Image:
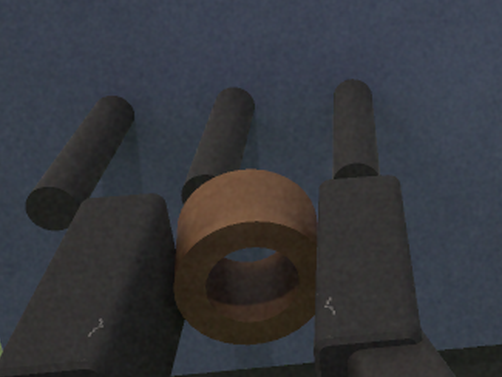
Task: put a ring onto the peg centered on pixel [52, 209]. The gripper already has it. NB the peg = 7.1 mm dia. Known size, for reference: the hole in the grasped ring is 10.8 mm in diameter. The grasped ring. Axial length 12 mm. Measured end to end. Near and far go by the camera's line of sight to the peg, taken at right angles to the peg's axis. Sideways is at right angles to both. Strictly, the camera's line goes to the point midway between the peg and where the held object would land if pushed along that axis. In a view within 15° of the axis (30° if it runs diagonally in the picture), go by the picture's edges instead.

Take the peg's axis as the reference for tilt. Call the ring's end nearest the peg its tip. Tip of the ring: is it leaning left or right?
Left.
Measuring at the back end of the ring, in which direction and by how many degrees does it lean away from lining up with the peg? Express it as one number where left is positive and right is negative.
-8°
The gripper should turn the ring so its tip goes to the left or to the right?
So the tip goes to the right.
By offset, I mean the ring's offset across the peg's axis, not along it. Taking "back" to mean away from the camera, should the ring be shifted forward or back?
back
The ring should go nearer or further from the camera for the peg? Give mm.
Further, 15.0 mm.
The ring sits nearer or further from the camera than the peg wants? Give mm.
Nearer, 15.0 mm.
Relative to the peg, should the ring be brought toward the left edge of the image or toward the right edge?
It should be brought toward the left edge.
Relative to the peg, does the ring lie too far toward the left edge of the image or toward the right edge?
It lies too far toward the right edge.
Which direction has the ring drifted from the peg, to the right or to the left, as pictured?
It has drifted to the right.
